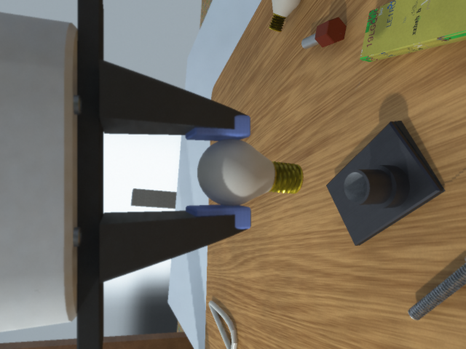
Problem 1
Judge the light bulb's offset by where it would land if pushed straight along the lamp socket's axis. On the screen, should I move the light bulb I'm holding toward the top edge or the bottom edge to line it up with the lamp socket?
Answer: bottom
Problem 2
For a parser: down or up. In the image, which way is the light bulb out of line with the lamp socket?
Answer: up
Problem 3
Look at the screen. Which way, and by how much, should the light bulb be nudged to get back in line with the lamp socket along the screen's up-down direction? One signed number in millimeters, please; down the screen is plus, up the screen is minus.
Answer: +4 mm
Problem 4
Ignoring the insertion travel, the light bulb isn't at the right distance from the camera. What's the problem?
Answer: It's too close to the camera.
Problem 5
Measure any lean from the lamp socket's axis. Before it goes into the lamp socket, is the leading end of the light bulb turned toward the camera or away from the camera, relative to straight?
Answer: toward
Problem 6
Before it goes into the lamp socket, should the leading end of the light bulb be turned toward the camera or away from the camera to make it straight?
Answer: away
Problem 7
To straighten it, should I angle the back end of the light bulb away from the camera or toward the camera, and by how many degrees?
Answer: Toward the camera, 6 degrees
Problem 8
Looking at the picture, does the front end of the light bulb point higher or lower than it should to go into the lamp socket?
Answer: lower
